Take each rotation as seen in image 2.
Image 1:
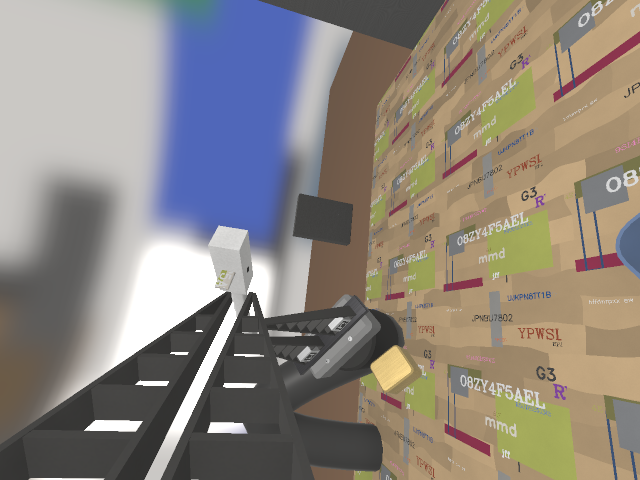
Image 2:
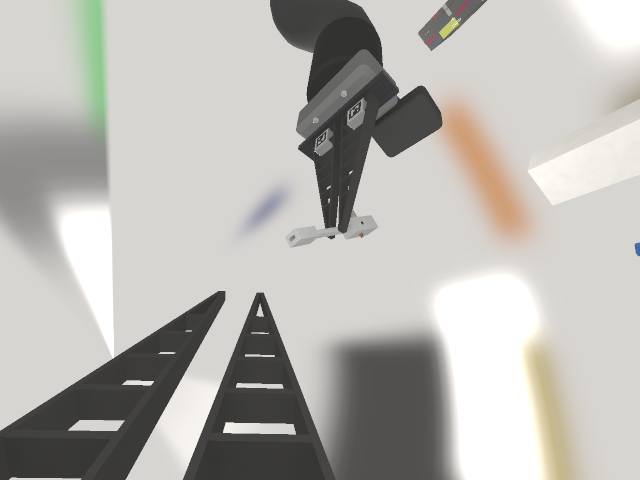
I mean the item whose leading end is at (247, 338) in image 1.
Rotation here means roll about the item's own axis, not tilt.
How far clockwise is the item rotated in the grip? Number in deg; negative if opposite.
-9.1

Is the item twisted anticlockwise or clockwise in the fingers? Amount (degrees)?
9.1 degrees anticlockwise

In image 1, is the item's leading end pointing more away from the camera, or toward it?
Away
